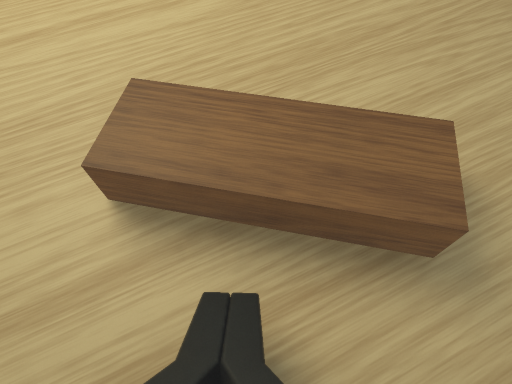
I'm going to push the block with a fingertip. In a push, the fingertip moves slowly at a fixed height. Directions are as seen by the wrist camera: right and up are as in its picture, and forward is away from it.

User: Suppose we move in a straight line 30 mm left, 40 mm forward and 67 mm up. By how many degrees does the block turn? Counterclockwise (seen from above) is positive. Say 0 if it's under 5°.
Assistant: -28
